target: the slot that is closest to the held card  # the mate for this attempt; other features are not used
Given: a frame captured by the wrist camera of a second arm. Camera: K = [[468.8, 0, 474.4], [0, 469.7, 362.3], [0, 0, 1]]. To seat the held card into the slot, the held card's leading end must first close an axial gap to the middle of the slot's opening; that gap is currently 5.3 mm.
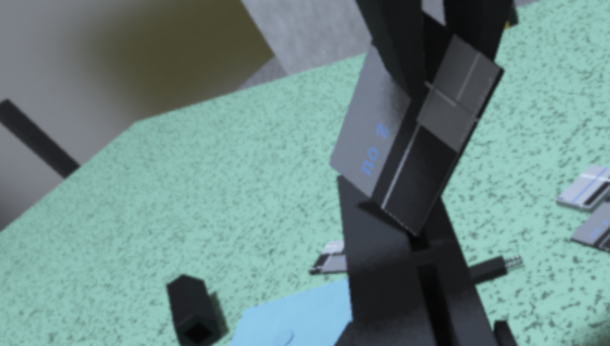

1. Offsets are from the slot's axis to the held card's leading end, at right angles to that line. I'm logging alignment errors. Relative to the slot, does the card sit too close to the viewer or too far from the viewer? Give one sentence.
It sits too close to the viewer.
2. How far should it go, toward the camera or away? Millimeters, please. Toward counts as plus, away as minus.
-1.4 mm
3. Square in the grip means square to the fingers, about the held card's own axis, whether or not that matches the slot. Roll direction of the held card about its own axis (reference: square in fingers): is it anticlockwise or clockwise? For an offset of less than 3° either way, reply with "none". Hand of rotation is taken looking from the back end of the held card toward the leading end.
Anticlockwise
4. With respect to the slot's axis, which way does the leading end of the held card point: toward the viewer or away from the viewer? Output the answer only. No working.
Toward
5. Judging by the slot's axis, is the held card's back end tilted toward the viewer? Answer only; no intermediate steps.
No
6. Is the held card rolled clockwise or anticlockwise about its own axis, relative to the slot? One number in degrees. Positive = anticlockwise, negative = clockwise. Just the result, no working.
43
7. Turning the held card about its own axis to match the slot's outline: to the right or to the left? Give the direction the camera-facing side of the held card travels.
Left
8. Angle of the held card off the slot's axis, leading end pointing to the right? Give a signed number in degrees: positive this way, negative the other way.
-33
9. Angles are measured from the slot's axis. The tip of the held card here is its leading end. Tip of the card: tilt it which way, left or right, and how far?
33° to the right
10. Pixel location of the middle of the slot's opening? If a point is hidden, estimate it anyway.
(410, 214)
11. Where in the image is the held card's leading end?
(374, 199)
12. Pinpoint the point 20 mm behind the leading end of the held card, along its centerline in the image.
(416, 100)
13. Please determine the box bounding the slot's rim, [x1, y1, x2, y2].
[394, 183, 429, 250]
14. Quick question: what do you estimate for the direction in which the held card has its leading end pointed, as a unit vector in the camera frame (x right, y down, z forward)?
[-0.49, 0.69, 0.54]
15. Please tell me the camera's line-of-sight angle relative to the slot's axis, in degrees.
59
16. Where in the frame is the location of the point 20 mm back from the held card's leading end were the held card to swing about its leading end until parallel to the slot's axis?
(350, 90)
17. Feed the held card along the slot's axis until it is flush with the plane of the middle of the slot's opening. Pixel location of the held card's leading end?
(379, 222)
